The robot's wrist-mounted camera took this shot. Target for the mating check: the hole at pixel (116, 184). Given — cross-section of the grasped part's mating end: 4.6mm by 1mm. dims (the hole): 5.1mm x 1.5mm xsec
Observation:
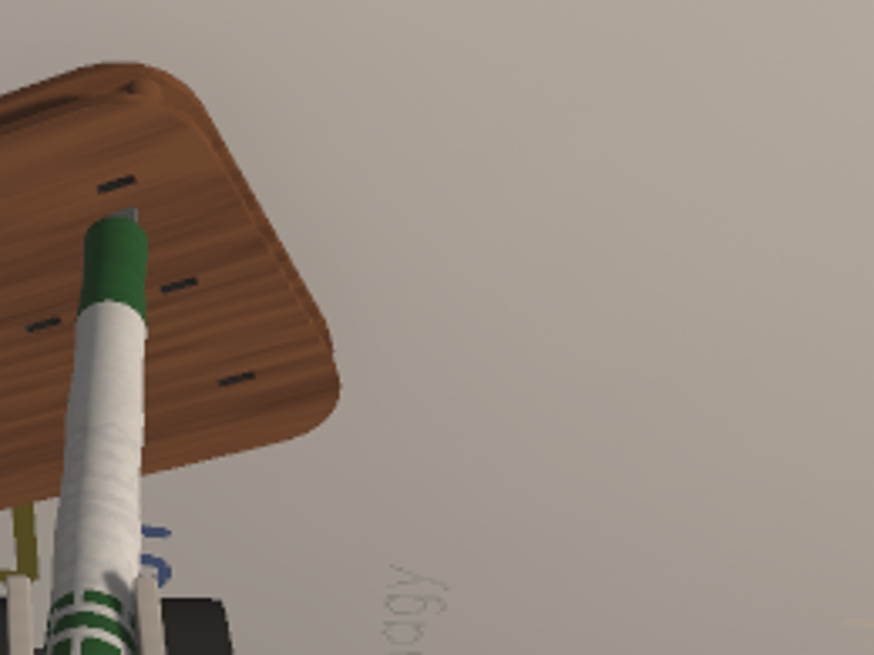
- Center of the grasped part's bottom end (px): [117, 216]
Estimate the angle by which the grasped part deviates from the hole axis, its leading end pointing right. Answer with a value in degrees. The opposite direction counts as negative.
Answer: 3.2
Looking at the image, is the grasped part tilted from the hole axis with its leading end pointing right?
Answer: Yes
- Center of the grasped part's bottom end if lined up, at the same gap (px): [119, 265]
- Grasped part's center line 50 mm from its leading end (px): [98, 522]
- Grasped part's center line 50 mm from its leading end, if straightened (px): [138, 634]
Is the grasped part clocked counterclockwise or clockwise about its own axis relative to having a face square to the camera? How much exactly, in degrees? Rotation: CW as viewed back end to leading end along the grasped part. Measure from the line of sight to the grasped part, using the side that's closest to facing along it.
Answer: Hard to tell from this view: somewhere between 24.0 deg counterclockwise and 53.0 deg counterclockwise. A closer look or another angle would help.
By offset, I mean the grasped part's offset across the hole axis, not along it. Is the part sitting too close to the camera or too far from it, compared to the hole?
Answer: Too close
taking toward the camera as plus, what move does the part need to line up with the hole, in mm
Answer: -7.7 mm
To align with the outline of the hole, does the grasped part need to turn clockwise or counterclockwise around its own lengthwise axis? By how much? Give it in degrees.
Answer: Can't tell exactly from this view: somewhere between 18.0 deg clockwise and 11.0 deg counterclockwise. I'd look again from closer, or from another side.
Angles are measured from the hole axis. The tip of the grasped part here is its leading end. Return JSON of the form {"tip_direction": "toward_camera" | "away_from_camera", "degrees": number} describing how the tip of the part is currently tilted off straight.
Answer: {"tip_direction": "away_from_camera", "degrees": 14.6}
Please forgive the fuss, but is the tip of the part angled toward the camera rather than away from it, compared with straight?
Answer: No
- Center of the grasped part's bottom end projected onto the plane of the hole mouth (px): [114, 136]
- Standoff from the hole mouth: 13.5 mm
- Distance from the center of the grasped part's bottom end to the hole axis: 7.8 mm
